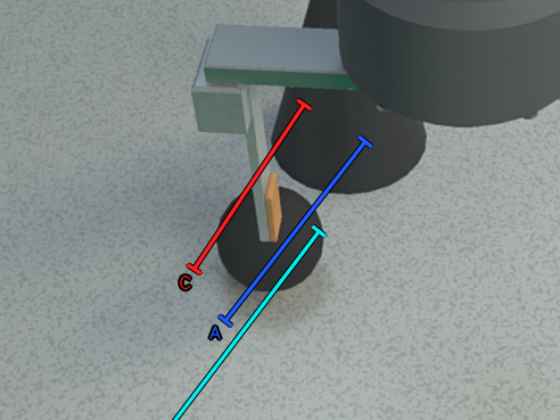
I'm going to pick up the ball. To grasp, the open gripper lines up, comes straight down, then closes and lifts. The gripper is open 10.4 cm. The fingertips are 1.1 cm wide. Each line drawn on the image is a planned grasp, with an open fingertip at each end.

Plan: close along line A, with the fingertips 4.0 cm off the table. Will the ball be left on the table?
Yes
